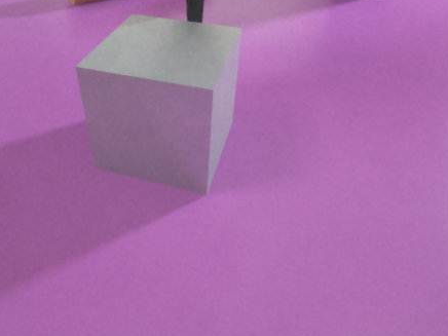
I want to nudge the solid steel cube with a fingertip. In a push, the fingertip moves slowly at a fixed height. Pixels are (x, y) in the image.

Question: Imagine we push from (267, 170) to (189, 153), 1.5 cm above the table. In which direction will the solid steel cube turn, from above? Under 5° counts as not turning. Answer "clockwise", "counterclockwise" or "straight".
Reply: clockwise
